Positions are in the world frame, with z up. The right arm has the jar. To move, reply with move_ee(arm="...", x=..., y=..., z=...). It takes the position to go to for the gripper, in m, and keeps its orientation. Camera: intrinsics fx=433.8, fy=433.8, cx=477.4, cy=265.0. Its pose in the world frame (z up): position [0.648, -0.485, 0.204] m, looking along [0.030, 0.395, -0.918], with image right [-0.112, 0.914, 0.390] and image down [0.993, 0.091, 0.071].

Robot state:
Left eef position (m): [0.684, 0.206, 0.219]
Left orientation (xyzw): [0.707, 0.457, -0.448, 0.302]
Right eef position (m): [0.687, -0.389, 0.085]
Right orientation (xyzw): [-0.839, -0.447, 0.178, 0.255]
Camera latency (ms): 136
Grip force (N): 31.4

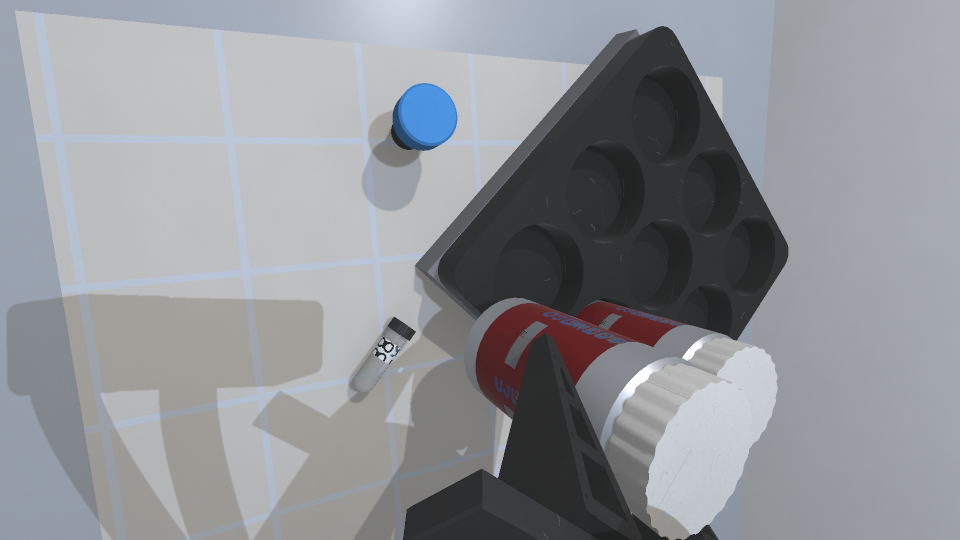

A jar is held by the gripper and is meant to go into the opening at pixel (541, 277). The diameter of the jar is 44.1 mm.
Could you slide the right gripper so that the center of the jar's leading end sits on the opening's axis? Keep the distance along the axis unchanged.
move_ee(arm="right", x=0.657, y=-0.369, z=0.085)

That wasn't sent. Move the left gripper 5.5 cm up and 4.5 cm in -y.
move_ee(arm="left", x=0.684, y=0.161, z=0.274)

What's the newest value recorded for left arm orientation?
[0.707, 0.457, -0.448, 0.302]
